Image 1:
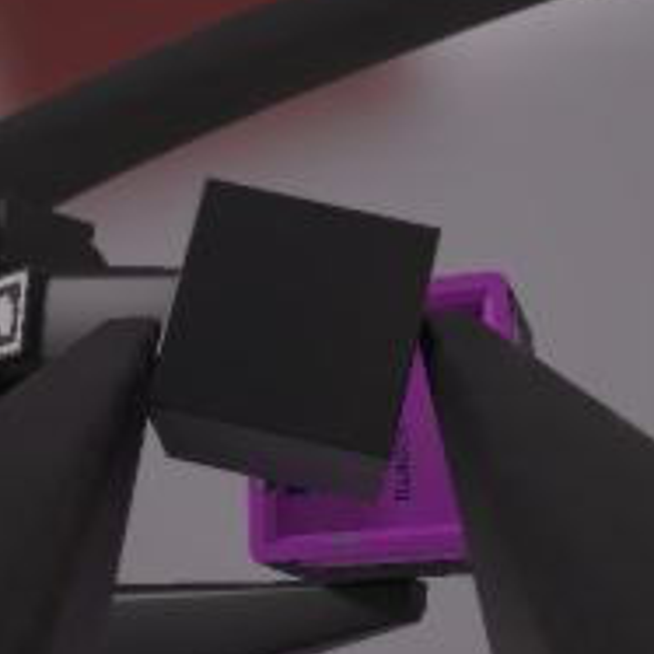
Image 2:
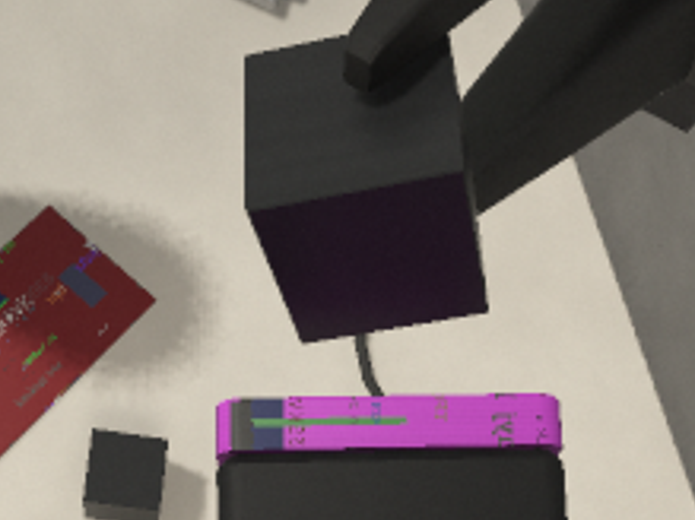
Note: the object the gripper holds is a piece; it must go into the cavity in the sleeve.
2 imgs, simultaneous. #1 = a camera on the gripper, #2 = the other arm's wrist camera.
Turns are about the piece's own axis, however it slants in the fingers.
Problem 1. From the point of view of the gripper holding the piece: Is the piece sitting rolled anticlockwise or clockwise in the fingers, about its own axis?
clockwise

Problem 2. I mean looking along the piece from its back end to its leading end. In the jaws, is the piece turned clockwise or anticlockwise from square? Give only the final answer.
clockwise

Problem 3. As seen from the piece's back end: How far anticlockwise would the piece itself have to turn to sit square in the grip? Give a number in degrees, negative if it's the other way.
+14

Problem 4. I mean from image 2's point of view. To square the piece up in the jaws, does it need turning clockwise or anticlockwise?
clockwise
